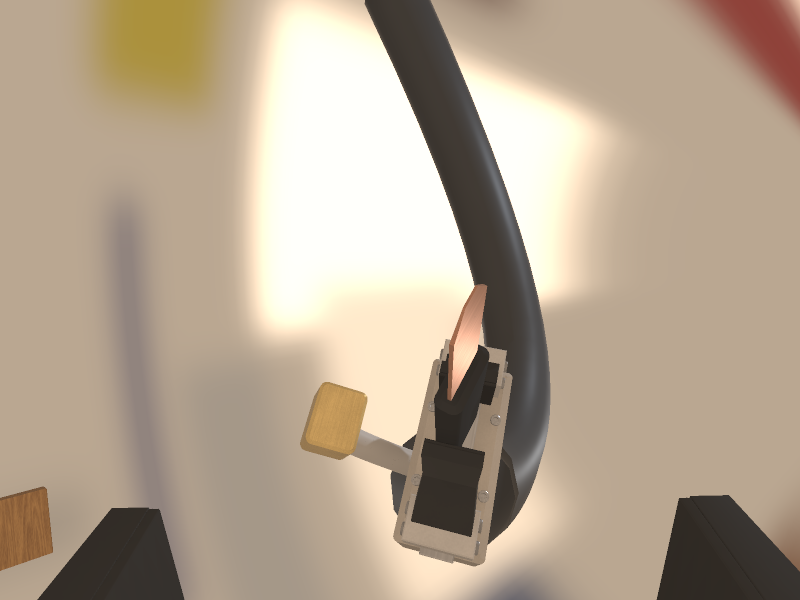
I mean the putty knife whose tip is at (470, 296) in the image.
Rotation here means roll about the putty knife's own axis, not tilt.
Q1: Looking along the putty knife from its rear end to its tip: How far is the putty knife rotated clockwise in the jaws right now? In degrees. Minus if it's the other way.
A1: -15
